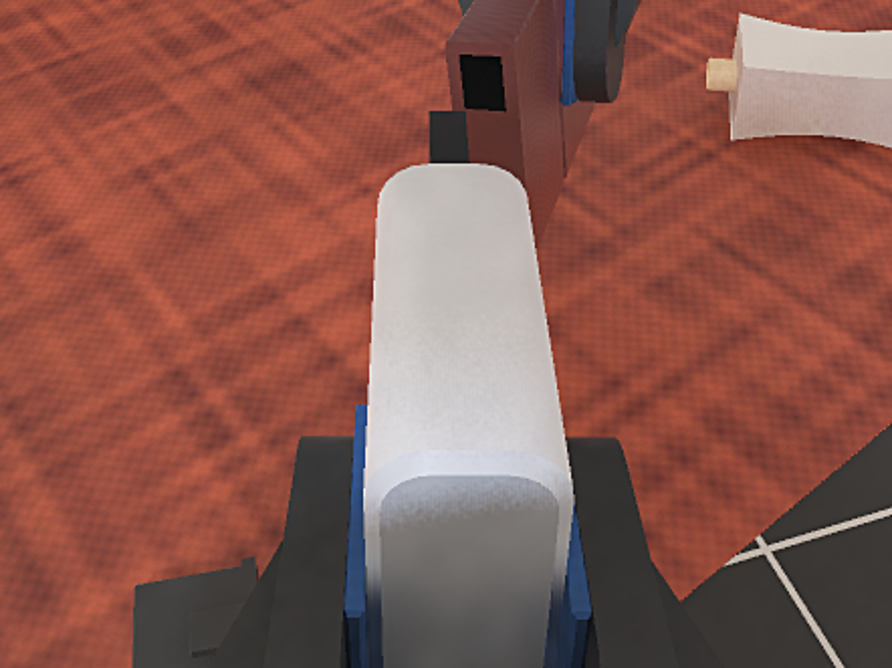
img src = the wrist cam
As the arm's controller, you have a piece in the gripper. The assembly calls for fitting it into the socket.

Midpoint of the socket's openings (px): x=490, y=159
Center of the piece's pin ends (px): x=445, y=212
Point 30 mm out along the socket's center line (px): x=411, y=315
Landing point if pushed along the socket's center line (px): x=475, y=155
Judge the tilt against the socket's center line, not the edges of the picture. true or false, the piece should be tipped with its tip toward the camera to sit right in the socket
true
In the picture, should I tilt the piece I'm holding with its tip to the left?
No
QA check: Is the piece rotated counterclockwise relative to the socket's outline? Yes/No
No
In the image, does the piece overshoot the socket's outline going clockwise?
Yes.
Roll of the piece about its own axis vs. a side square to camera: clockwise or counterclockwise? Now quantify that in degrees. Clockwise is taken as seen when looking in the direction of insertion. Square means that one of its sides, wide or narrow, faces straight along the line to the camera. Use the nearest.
Clockwise, 3°
